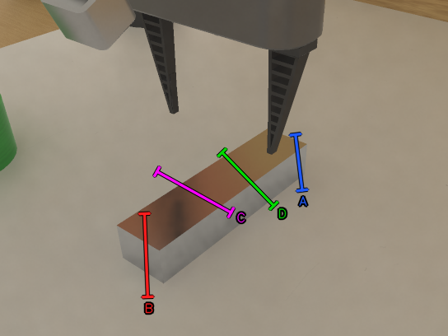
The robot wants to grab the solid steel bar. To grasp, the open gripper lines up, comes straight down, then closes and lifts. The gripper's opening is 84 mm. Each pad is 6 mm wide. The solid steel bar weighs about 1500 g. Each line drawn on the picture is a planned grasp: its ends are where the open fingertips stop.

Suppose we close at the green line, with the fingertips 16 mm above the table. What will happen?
It swings in the fingers, since they grip too far from its center of mass.
